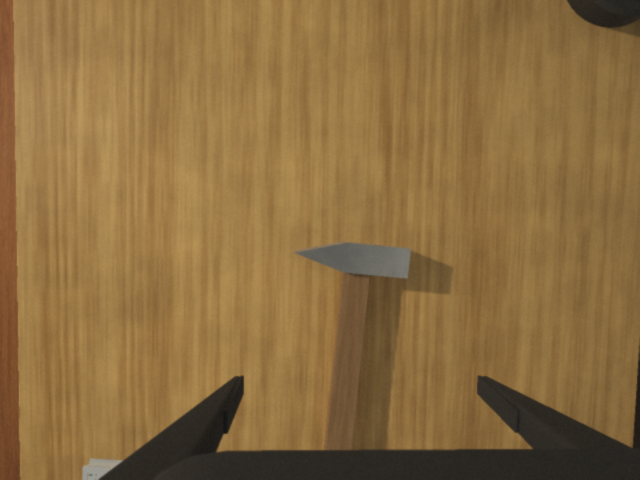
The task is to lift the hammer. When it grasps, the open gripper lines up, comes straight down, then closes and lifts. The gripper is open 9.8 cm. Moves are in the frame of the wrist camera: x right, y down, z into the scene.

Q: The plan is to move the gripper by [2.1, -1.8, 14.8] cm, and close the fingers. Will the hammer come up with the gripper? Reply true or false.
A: true

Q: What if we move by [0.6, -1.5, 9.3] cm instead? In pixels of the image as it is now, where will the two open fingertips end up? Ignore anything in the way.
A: [283, 305] and [424, 305]

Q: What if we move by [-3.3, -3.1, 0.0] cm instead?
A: [163, 310] and [397, 311]
